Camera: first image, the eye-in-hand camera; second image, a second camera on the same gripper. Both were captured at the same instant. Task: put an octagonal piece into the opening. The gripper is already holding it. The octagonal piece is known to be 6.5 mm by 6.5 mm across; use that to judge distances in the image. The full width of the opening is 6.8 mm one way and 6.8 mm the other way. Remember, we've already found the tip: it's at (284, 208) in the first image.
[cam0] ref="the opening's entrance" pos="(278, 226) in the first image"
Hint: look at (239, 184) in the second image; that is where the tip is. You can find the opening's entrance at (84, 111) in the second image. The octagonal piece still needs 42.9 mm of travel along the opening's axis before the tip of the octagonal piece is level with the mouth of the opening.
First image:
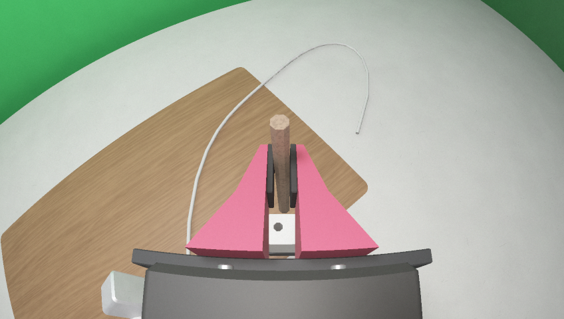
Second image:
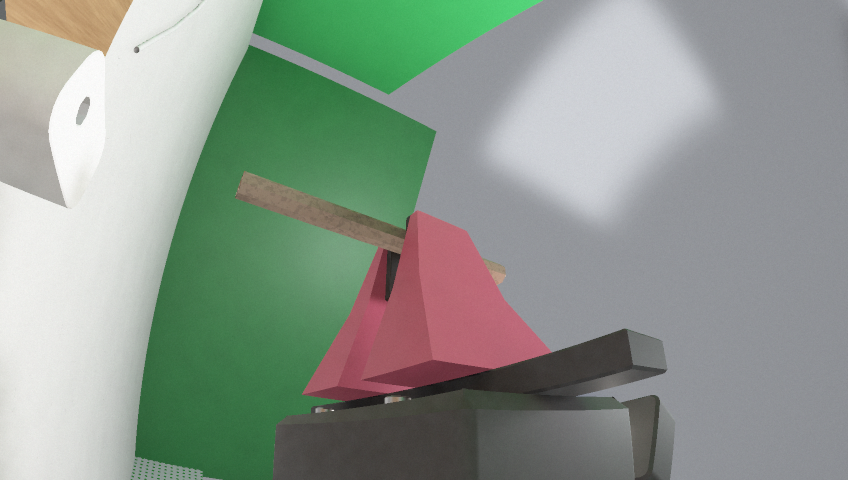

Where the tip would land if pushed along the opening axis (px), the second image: (84, 128)
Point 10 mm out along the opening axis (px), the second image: (118, 124)

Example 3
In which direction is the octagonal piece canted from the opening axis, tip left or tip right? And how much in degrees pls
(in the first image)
0.0°

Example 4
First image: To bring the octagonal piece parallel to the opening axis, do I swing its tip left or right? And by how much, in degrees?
0.0°
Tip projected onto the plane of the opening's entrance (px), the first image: (285, 227)
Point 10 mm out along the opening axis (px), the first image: (277, 223)
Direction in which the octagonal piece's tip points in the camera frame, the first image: [0.03, 0.51, 0.86]

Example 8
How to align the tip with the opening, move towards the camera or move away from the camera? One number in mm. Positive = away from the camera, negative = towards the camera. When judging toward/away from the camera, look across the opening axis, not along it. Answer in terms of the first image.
+1.1
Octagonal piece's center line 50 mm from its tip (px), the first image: (282, 169)
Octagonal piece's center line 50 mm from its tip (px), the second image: (413, 245)
